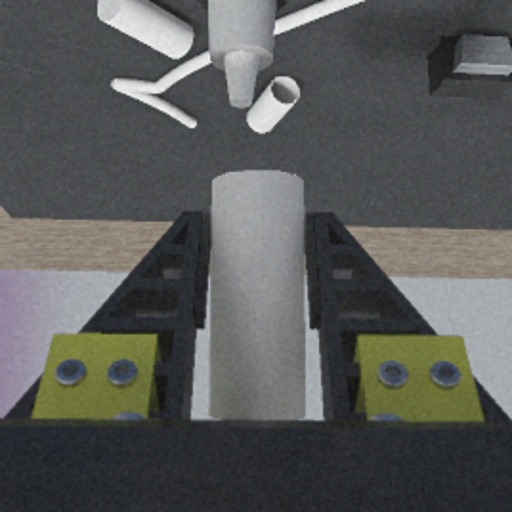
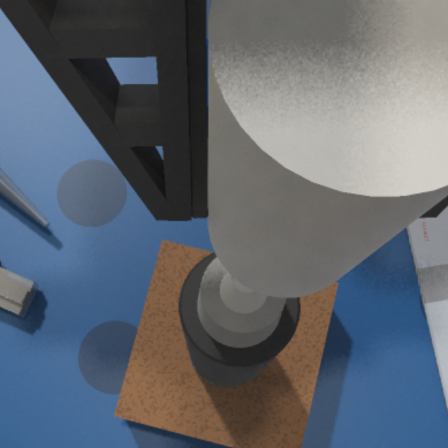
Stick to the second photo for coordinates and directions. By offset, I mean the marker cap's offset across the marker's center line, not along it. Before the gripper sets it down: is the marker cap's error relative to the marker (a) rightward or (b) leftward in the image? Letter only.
a
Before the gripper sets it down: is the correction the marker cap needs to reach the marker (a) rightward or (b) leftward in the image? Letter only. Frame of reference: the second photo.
b
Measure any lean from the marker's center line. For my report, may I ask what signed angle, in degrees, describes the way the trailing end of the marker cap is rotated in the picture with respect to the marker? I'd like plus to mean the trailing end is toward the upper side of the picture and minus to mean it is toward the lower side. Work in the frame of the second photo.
-3.3°
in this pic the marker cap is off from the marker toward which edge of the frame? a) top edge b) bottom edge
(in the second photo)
a
